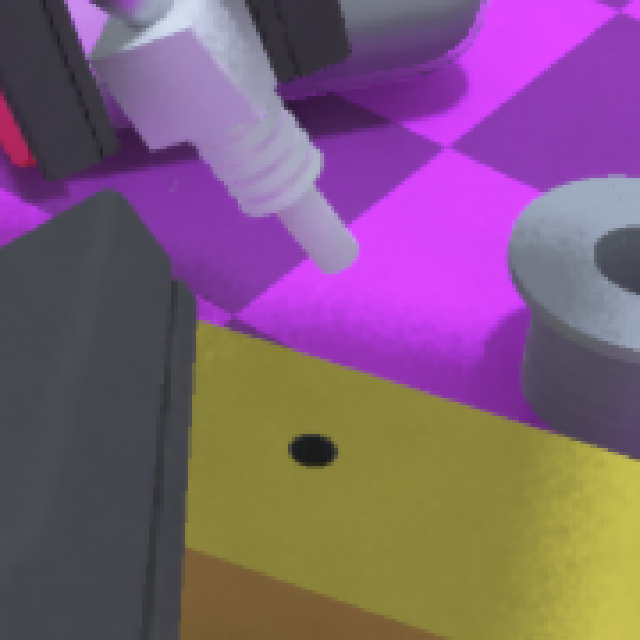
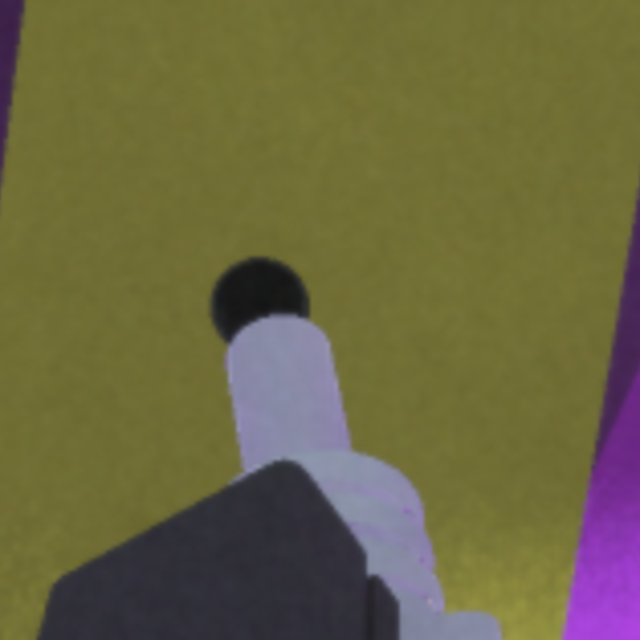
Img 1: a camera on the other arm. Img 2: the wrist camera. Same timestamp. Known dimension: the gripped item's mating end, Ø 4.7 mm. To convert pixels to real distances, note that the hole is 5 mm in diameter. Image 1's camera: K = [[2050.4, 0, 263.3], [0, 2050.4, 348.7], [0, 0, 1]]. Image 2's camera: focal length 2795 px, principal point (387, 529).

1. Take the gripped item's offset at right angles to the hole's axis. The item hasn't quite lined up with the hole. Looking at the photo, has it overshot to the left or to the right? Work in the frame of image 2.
It has overshot to the right.
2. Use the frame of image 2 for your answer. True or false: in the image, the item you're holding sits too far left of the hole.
False
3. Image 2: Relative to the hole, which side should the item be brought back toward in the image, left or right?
Left
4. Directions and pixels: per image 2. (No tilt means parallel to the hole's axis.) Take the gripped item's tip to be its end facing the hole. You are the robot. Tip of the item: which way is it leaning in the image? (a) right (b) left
b
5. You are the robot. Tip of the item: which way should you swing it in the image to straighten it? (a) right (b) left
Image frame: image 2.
a
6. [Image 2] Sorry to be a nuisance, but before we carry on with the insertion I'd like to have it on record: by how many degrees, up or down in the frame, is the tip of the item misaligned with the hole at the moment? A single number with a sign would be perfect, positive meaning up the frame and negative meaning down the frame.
+35°
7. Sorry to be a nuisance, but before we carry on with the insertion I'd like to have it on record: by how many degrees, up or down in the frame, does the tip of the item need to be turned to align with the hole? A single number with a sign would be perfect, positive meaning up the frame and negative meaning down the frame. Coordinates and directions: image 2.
-35°
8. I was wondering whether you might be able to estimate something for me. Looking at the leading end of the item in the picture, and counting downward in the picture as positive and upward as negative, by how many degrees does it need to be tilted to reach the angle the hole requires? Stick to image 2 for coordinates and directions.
+35°
